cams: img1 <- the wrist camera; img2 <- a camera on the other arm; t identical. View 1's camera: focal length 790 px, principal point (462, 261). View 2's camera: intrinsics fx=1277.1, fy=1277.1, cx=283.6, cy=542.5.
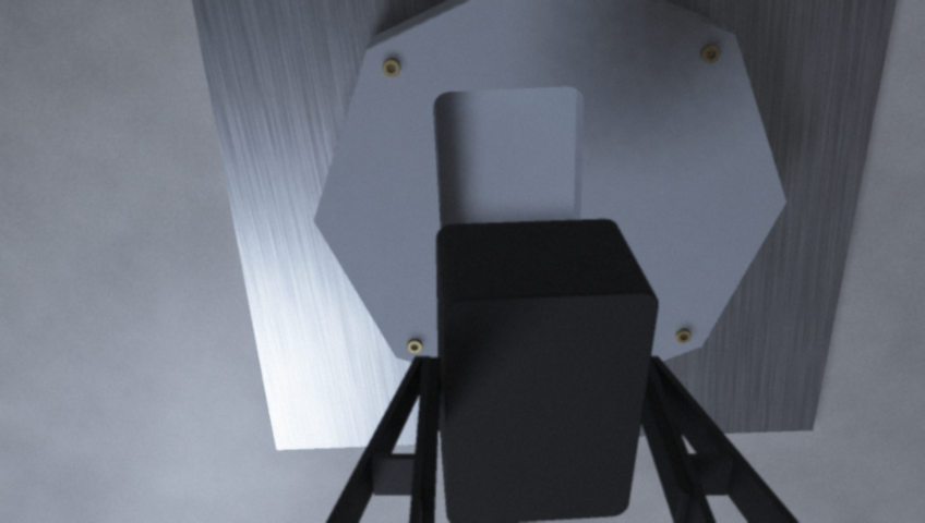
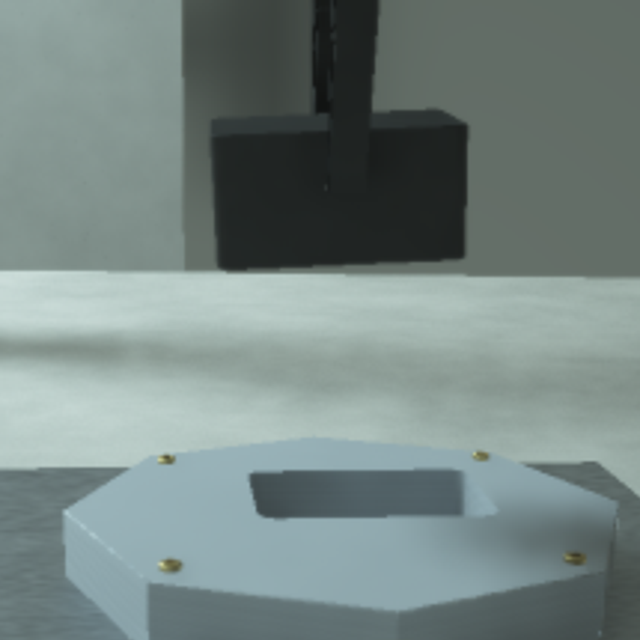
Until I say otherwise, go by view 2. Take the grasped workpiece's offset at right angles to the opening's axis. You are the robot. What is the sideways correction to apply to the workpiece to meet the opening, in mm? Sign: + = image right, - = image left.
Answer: +9.8 mm
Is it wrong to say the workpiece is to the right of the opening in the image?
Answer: Yes
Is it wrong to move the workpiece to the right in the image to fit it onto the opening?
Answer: No
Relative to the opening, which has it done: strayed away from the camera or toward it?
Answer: toward
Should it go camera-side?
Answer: No.
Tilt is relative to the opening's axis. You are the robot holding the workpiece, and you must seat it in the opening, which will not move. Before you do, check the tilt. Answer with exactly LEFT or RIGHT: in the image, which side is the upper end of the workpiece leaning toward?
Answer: LEFT
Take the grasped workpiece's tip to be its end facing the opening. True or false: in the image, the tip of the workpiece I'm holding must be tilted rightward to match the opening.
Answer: False
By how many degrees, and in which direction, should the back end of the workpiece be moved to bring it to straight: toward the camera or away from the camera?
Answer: 5°, away from the camera
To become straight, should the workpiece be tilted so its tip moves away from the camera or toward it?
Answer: It should be tilted so its tip moves toward the camera.
